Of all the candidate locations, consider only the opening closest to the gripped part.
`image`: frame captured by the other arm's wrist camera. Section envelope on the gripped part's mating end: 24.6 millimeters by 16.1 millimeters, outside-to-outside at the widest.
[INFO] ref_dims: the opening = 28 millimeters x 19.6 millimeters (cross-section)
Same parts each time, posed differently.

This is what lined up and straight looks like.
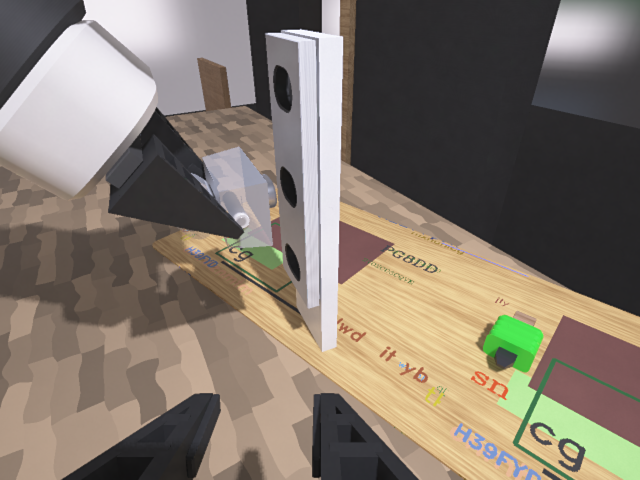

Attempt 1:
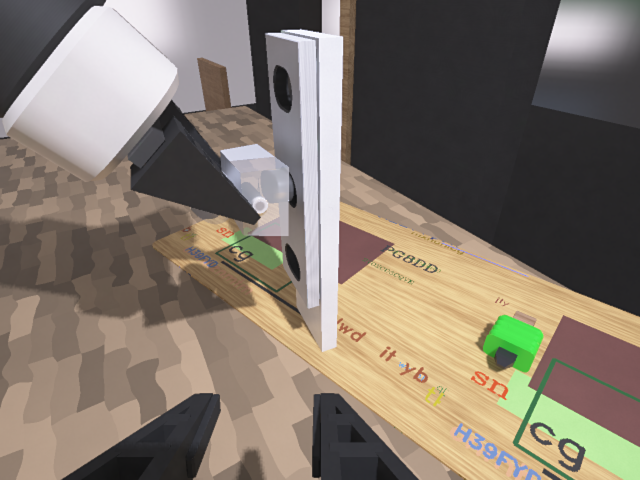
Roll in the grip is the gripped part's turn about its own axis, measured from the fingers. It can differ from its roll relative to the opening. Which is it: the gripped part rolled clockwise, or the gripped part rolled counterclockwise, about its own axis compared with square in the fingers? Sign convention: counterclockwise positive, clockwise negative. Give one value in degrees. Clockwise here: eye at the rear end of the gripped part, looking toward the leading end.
+4

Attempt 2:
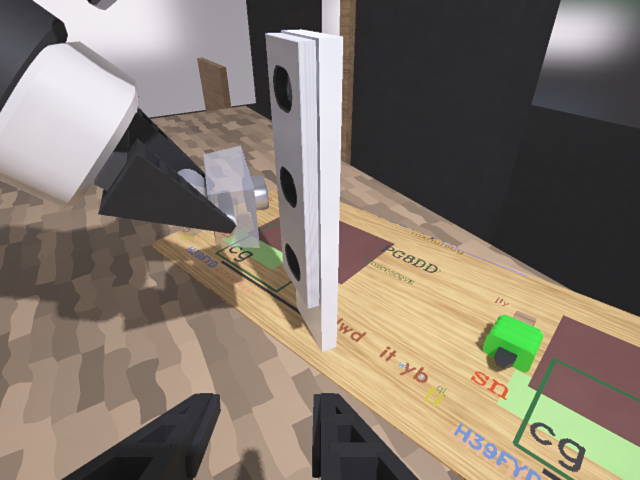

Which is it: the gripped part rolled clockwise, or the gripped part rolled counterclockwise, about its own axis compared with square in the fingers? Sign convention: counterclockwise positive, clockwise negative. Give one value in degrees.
-7

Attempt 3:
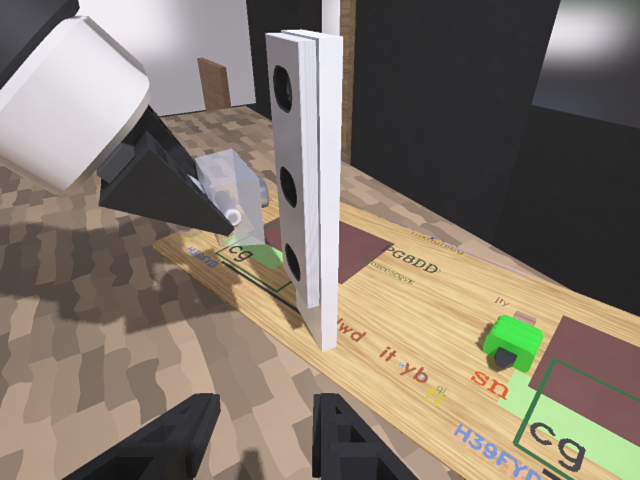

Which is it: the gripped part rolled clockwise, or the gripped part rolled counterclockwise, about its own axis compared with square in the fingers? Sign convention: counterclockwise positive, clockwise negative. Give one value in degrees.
+3

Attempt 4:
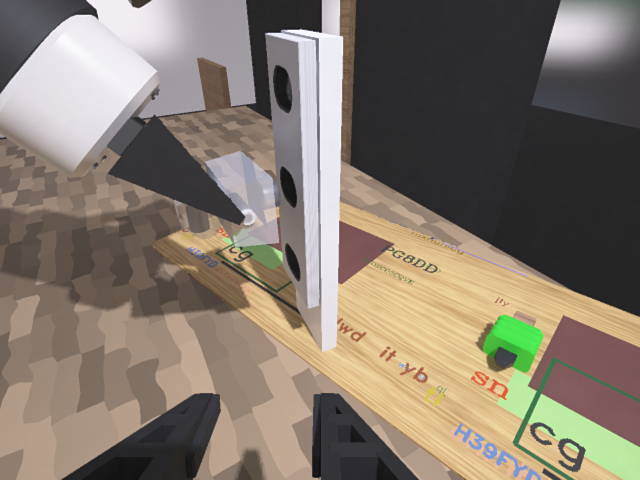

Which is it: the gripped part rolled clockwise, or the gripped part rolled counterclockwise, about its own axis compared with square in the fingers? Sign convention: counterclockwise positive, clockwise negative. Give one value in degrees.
-9

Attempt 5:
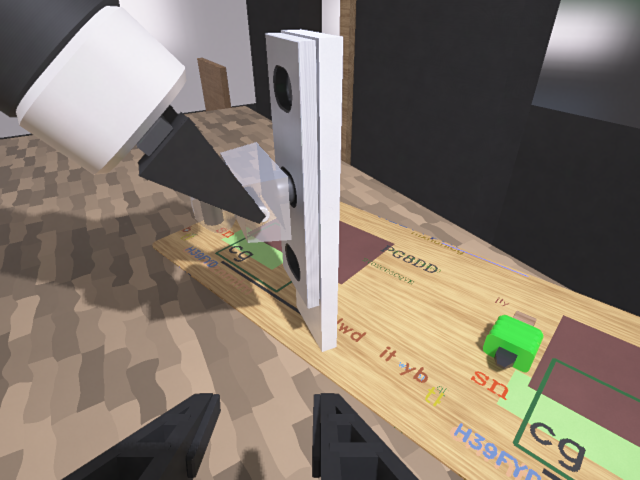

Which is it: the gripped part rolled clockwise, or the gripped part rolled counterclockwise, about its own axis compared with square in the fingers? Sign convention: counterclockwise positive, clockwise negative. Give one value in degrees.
-8

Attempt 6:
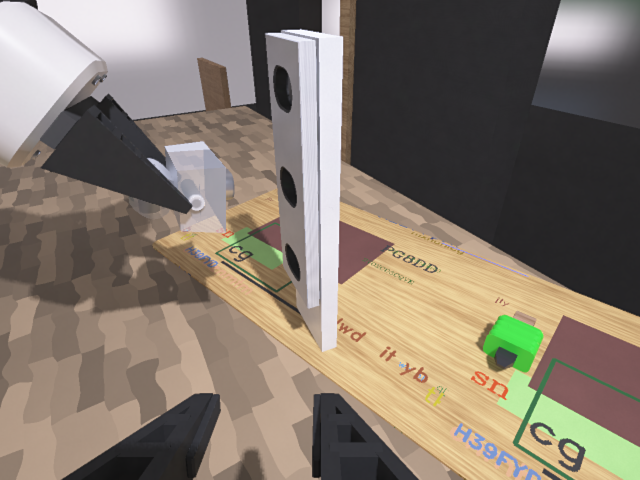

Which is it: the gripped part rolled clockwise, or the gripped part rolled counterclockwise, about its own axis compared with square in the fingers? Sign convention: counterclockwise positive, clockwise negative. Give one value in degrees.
-4

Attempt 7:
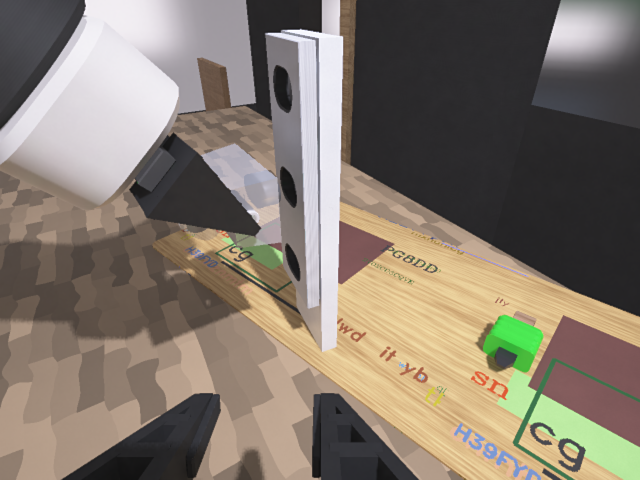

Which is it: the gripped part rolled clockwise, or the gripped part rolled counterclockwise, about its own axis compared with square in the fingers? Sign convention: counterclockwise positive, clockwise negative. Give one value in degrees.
0
